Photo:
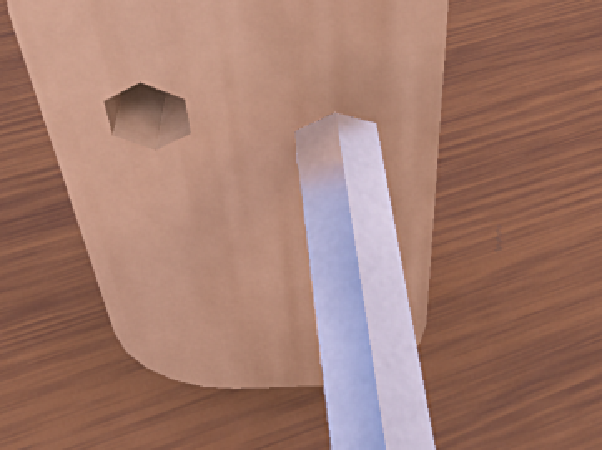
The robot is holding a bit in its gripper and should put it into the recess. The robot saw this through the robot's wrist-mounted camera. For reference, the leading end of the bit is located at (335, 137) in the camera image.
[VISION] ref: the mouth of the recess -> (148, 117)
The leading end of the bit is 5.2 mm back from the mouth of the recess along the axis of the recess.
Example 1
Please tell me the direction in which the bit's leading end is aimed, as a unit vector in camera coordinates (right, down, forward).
[-0.13, -0.81, 0.57]
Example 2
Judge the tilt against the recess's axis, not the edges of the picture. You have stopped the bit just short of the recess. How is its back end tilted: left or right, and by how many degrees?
Right, 7°
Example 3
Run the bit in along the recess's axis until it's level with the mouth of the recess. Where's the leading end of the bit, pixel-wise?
(334, 96)
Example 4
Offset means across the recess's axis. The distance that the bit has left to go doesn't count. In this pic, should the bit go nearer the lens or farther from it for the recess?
Farther
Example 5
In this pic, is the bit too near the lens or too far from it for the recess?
Too near
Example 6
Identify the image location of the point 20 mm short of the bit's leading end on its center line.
(368, 360)
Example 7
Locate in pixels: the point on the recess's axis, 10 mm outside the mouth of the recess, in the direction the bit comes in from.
(132, 200)
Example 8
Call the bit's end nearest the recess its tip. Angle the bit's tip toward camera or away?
away
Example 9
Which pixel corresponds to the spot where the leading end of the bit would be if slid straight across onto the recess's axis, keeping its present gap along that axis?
(140, 158)
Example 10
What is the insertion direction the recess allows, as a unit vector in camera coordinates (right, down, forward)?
[-0.03, -0.71, 0.71]
